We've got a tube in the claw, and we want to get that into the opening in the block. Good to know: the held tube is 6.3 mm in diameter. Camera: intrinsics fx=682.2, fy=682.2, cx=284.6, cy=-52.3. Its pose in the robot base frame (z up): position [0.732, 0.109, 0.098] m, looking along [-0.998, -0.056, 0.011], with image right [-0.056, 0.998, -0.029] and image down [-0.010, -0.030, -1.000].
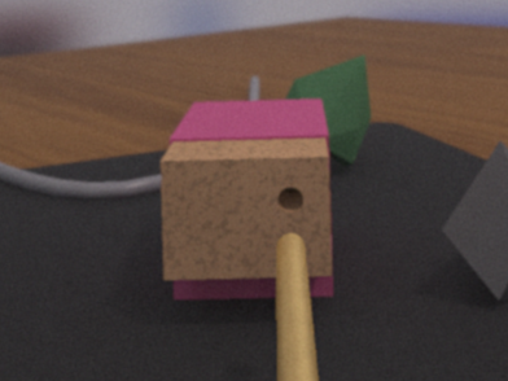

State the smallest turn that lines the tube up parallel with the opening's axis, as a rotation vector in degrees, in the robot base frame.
[0, 0, -2]
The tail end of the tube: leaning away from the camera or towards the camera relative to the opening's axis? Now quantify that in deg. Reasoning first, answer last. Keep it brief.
Tip at (290, 247)
30 mm back along its center line: (294, 318)
If it were straight, that would be at (290, 318)
The difference has a component of 0.2 px away from the camera
At about 5.55 px/mm, that's 0.2 / 5.55 = 0.0 mm
Its tail end leans asin(0.0 / 30) = 0° that way
Answer: 0 degrees
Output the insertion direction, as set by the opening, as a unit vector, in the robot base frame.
[-1.00, -0.04, 0.00]
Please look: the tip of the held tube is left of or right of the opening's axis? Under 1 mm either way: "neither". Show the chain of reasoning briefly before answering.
Tip at (290, 247), opening at (290, 199)
Gap along the axis ≈ 25.2 mm
Pushed straight in, it lands at (291, 206)
Its miss has a component of 0.6 px right
Scale that way ≈ 3.82 px/mm
Offset = 0.6 / 3.82 = 0.2 mm
Answer: neither
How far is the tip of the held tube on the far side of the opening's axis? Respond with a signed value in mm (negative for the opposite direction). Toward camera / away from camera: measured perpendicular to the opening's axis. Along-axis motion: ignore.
+1.7
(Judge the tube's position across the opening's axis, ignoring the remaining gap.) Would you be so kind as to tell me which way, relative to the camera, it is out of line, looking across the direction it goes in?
Away from the camera
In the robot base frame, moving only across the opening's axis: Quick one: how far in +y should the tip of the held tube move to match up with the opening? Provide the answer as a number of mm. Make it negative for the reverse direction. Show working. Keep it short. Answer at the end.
Move right ≈ -0.1 mm, along [-0.04, 1.00, -0.04]
Move away from the camera ≈ -1.7 mm, along [0.00, -0.04, -1.00]
y: -0.1 × 1.0 + -1.7 × -0.04 = 0.0 mm
Answer: 0.0
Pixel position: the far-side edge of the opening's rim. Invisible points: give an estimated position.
(290, 212)
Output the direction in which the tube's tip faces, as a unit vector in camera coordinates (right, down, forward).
[-0.01, 0.01, 1.00]
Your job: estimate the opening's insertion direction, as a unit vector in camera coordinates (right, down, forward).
[0.01, 0.01, 1.00]
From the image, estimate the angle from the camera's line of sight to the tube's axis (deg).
23 degrees
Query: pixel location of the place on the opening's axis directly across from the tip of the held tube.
(290, 239)
